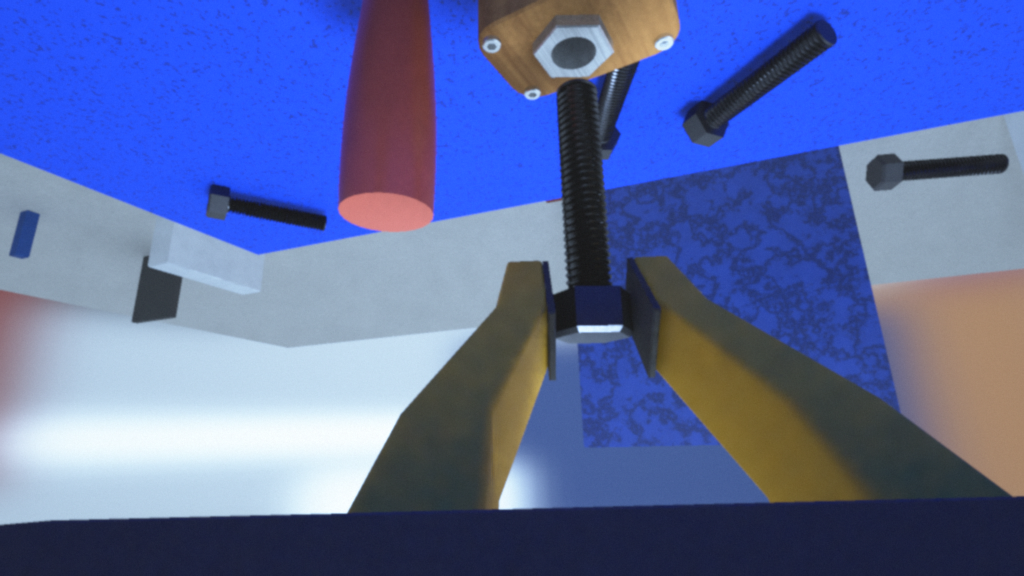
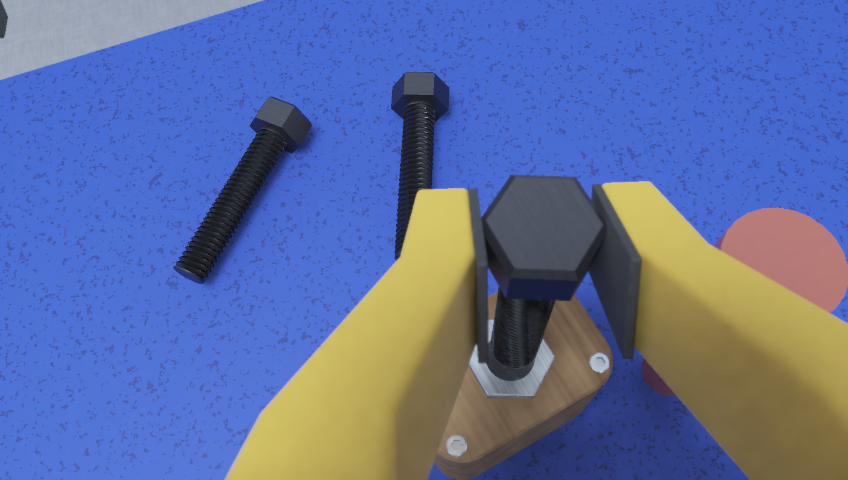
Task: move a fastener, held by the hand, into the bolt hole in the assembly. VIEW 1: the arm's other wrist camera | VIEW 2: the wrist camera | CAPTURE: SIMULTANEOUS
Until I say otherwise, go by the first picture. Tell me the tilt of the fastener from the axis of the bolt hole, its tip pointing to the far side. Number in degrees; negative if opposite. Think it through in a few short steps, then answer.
If it were straight, the fastener would be seen about 53° from end-on
It's seen about 54° from end-on
Its tail end leans 54 - 53 = 1° to the far side, so its tip points to the near side
=> -1
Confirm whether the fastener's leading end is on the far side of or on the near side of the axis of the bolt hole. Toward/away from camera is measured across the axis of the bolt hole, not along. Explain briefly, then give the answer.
The first picture: tip at (576, 91), bolt hole at (573, 53)
The second picture: tip at (514, 346), bolt hole at (509, 356)
Let g be the gap along the axis, d the offset away from the first picture's camera, and s the offset to the right in the first picture
s ≈ 0.0 mm
In the first picture it looks 9.7 mm out along the axis: 0.76 g + 0.65 d = 9.7
In the second picture it looks 2.6 mm out along the axis: 0.26 g + 0.88 d - 0.4 s = 2.6
Solving: g = 13.7 mm, d = -1.1 mm
=> Near side
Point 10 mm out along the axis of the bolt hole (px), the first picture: (575, 82)
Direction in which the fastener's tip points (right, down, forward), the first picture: [-0.03, -0.96, 0.26]
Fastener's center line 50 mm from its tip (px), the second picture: (532, 271)
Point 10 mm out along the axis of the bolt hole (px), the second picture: (512, 346)
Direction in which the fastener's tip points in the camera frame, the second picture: [0.04, 0.42, 0.91]
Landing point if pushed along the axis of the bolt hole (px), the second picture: (510, 360)
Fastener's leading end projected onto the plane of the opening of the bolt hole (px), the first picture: (573, 51)
